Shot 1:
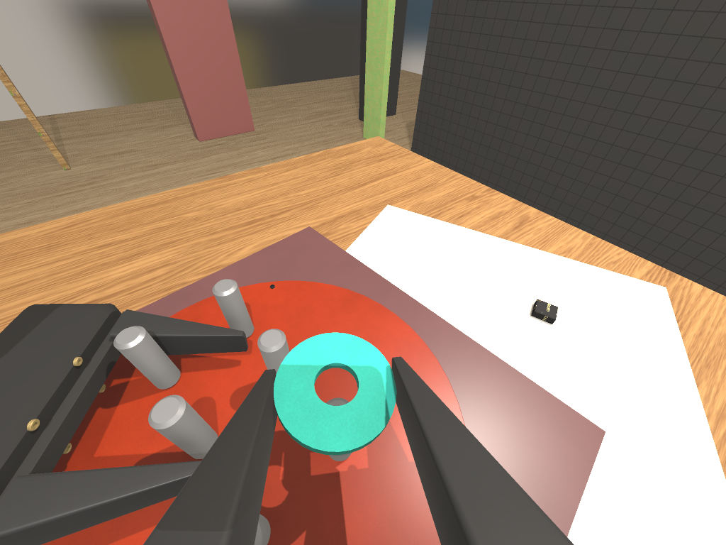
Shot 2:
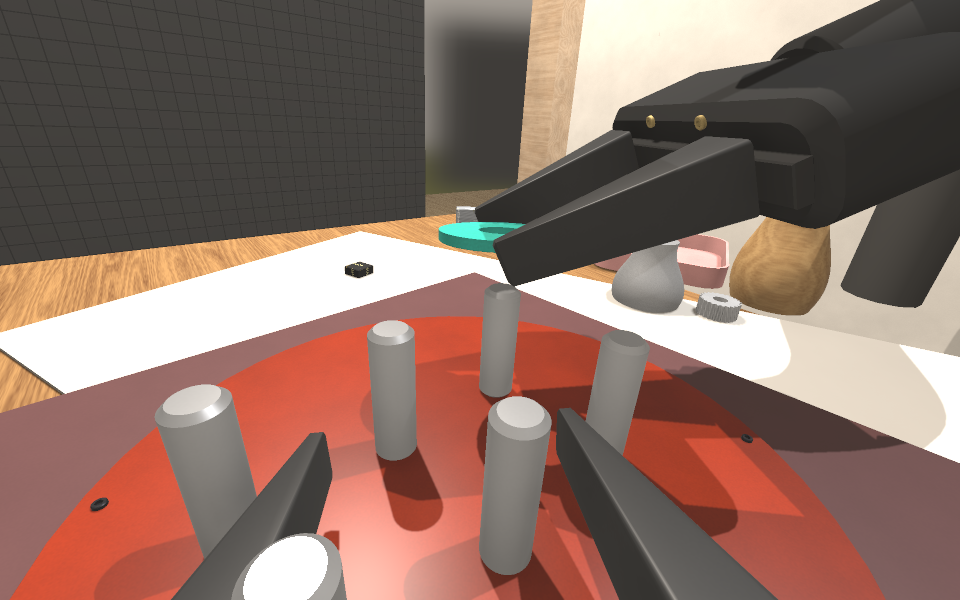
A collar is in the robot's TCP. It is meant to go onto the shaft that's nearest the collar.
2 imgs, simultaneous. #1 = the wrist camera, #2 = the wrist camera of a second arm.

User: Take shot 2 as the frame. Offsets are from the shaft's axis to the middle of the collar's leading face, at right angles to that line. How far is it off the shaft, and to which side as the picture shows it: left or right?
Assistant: 2.4 mm to the left
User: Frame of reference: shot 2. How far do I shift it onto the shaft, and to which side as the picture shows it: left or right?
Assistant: 2.4 mm to the right
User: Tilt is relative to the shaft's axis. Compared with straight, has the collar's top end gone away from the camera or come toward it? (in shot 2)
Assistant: Away
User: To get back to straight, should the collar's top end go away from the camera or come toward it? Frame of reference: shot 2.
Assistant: Toward
